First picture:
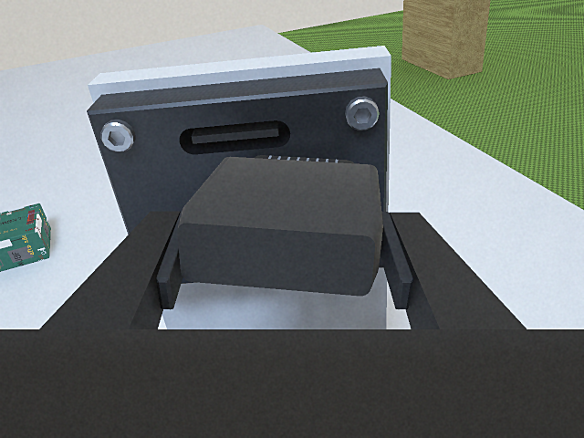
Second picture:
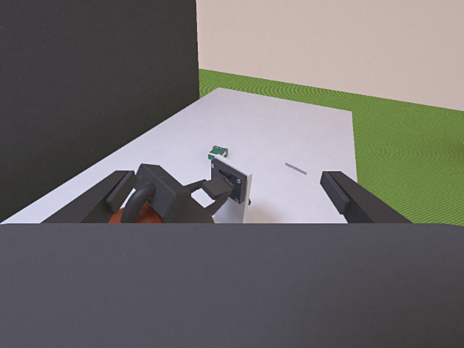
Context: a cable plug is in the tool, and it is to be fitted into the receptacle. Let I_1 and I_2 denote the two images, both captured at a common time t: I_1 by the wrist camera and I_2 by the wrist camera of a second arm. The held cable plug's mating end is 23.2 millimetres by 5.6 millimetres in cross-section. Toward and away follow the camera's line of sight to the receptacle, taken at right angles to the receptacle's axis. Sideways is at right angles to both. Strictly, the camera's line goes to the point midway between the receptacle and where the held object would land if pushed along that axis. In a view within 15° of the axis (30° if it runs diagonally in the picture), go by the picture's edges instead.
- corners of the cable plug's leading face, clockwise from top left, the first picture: (250, 154), (358, 160), (356, 185), (250, 178)
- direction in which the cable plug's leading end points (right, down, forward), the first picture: [0.12, -0.41, 0.90]
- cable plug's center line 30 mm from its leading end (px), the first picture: (283, 229)
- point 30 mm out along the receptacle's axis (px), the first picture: (219, 214)
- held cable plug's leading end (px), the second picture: (230, 183)
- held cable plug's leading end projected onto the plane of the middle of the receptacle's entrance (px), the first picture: (302, 162)

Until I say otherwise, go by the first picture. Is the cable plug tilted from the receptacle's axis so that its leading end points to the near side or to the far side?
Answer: far side

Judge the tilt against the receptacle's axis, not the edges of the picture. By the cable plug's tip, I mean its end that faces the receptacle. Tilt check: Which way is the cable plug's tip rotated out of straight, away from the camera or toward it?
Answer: The tip is rotated 8.4° away from the camera.
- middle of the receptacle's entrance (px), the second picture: (224, 174)
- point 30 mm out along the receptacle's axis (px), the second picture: (209, 183)
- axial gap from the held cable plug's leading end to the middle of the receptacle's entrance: 3.4 mm

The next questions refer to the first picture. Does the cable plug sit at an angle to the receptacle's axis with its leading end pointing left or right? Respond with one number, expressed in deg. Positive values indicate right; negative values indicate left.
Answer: 8.6

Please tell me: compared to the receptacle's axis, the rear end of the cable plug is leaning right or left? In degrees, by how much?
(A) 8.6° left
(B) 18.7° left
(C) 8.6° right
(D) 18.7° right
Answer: A
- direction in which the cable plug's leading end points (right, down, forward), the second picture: [0.73, -0.24, 0.64]
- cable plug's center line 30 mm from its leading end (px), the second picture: (213, 189)
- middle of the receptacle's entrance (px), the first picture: (234, 137)

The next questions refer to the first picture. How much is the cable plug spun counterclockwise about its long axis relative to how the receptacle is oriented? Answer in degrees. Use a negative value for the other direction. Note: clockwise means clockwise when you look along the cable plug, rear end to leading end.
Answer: -5.9

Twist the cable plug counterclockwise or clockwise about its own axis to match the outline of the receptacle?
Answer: counterclockwise
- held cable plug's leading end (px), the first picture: (303, 169)

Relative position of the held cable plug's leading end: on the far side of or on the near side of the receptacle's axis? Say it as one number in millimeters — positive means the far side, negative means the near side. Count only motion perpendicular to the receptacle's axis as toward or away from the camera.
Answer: 4.7
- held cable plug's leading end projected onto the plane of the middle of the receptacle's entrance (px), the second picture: (231, 182)
